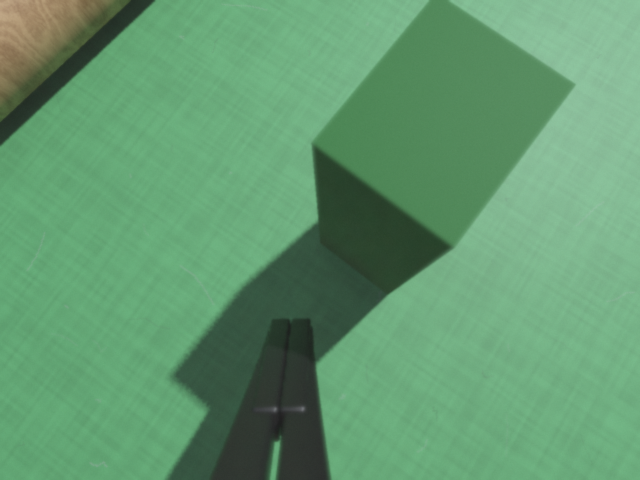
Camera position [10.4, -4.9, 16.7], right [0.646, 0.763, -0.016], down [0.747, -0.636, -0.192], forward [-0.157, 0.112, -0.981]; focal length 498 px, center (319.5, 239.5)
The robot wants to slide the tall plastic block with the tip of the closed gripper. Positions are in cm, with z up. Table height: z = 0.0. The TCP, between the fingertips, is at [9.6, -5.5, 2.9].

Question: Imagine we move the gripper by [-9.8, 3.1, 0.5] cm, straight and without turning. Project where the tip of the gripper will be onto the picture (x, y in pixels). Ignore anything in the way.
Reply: [162, 10]

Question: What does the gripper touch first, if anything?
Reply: Nothing

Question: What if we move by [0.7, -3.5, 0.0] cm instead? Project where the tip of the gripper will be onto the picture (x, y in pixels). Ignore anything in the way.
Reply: [203, 439]

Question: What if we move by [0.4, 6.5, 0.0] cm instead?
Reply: [475, 193]

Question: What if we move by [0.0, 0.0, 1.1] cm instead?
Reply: [288, 330]
